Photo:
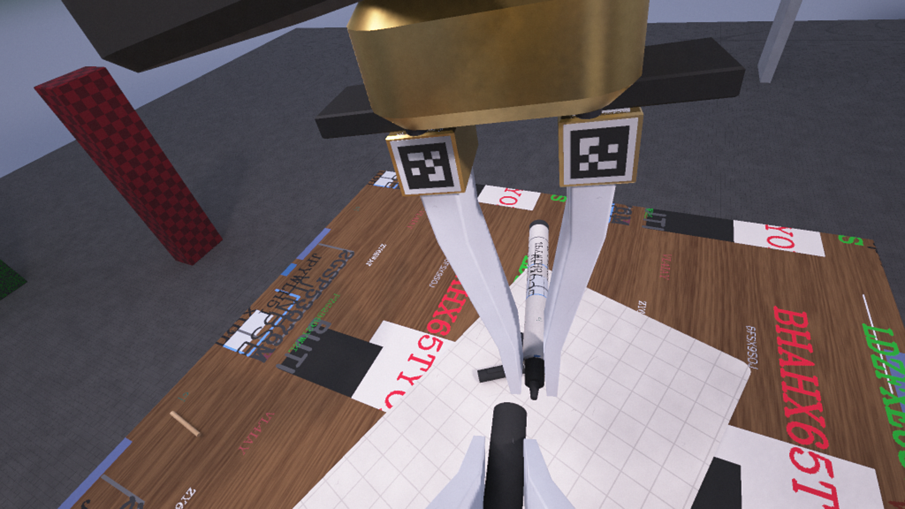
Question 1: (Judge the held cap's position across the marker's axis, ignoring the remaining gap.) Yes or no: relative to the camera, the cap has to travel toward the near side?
No
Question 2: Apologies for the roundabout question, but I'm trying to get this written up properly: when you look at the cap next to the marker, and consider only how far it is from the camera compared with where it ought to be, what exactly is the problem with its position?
It's too close to the camera
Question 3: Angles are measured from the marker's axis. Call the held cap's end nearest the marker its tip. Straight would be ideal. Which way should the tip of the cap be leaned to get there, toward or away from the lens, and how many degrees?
Toward the lens, 4°
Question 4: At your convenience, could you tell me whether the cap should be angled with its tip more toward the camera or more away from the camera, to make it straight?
Toward
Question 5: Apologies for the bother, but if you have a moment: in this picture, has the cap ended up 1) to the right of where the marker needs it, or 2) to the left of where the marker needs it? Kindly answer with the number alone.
2
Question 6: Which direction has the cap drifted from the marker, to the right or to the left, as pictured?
It has drifted to the left.
